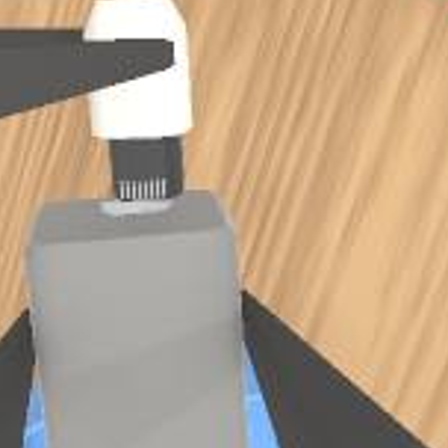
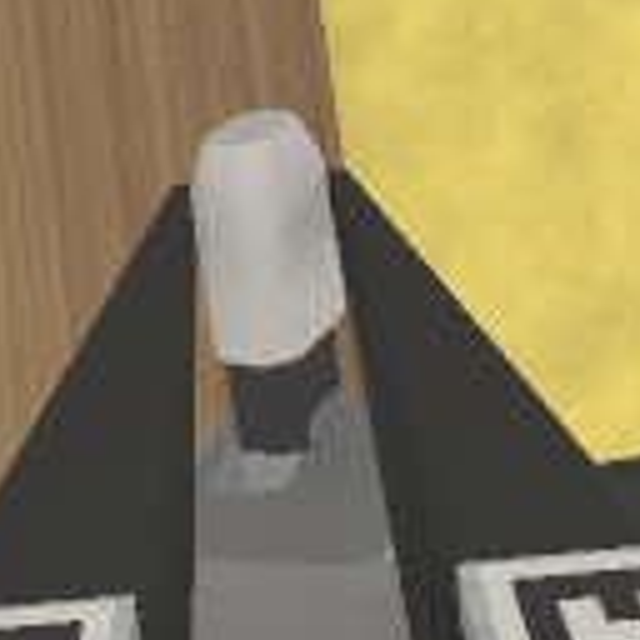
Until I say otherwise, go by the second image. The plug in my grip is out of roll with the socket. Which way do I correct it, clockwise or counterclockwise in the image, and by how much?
Counterclockwise, by 12.5°.
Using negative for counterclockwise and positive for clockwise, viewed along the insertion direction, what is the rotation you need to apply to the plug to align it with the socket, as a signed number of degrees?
-12.5°
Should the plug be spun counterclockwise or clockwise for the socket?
Counterclockwise
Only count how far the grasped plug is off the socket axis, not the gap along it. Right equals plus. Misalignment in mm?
5 mm
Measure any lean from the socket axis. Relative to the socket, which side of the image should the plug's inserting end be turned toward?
Left
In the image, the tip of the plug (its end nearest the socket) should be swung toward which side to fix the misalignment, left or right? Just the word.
left
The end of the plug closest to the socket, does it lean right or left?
It leans right.
